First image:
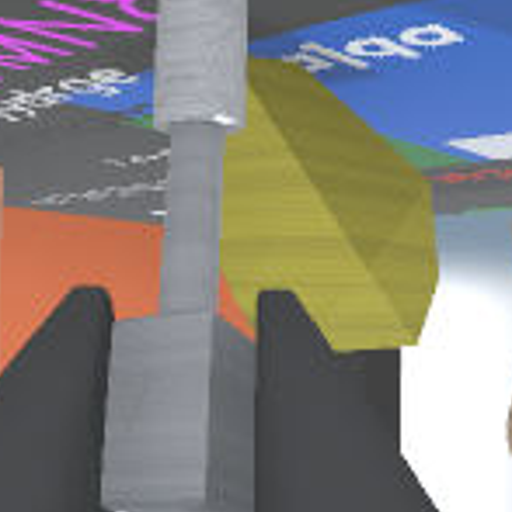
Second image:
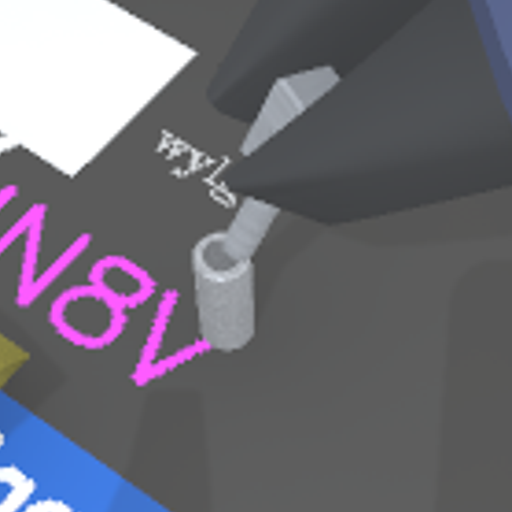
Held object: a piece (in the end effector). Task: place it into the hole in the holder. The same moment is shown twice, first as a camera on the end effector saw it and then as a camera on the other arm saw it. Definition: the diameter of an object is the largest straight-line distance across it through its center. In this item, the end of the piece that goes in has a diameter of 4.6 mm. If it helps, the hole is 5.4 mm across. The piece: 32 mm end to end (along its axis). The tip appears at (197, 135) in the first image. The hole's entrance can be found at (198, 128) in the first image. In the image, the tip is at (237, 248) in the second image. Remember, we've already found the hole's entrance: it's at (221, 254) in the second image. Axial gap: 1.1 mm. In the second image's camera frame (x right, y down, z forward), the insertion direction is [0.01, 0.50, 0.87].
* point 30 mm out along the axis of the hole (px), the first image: (192, 465)
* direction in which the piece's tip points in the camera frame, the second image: [-0.35, 0.53, 0.77]
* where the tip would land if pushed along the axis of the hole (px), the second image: (237, 252)
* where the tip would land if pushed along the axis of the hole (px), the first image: (198, 123)

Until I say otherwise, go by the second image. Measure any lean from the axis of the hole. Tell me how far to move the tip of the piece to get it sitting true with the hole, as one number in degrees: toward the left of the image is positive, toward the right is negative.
-22°

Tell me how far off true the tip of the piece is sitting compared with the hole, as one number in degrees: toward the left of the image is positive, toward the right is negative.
22°
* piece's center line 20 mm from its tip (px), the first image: (185, 356)
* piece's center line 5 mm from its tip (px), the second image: (249, 227)
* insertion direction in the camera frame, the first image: [0.02, -0.99, 0.10]
